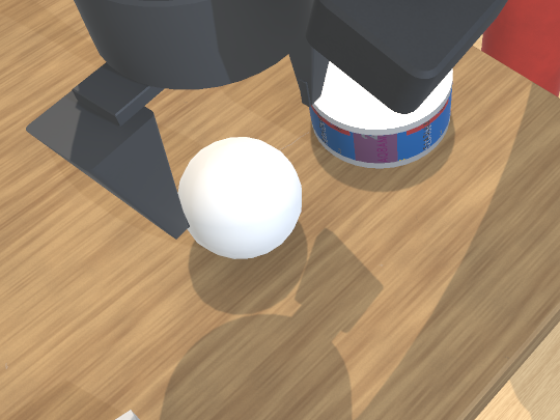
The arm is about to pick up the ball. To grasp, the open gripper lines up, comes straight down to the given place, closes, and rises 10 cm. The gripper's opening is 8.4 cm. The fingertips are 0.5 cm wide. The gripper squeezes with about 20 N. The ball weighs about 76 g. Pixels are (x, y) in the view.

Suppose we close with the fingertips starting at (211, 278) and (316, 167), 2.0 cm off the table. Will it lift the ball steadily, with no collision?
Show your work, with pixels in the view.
Way in: clear.
The fingers overlap it by 4.0 cm from their tips.
Width at the pads: 5.7 cm
Once gripped, the pads press on it about 20° from head-on.
Weight: about 76 g
Center of mass: (241, 197), 1.4 cm horizontally from the middle of where it's gripped
The pads can hold that.
Answer: Yes
